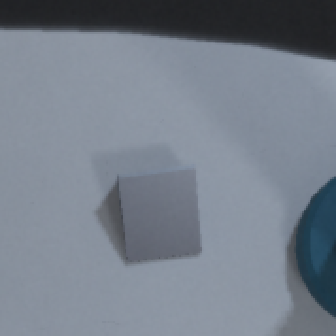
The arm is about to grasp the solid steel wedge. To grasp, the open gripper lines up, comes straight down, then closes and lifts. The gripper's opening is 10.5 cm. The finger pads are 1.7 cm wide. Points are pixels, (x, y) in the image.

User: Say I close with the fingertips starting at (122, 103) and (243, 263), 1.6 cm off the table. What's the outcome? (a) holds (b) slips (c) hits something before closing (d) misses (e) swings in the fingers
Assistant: b
